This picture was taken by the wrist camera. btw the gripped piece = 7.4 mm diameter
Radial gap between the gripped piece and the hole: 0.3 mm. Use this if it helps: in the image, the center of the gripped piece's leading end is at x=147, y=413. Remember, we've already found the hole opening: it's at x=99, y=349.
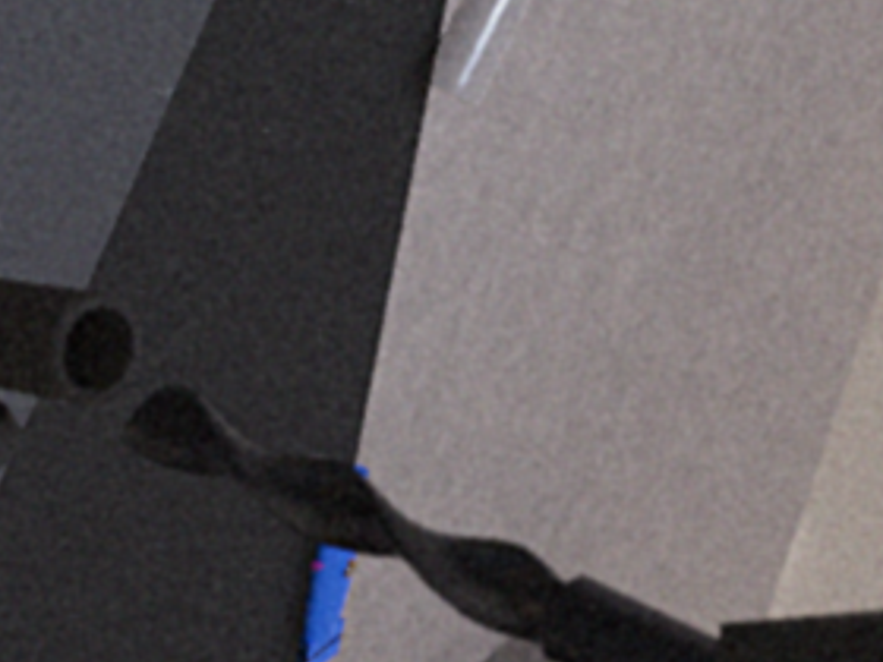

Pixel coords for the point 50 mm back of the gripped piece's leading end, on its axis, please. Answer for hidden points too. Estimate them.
x=608, y=637
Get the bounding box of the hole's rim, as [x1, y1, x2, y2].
[63, 306, 134, 393]
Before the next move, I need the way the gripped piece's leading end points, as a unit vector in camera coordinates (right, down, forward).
[-0.85, -0.30, 0.43]
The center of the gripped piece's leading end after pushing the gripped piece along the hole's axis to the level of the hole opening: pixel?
x=137, y=410
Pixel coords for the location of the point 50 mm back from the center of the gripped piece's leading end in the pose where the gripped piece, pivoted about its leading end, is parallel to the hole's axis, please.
x=583, y=497
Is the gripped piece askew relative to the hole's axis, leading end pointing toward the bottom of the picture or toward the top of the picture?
up
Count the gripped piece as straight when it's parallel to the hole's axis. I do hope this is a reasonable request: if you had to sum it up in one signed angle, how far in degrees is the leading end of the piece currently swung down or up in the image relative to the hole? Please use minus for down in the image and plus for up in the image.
+12°
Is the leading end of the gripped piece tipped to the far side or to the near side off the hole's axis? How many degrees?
near side, 12°
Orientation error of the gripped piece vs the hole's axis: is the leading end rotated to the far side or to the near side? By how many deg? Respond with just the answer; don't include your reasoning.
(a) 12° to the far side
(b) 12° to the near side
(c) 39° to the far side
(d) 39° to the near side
b
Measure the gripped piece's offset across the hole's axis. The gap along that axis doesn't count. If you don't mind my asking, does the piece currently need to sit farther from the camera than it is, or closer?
closer
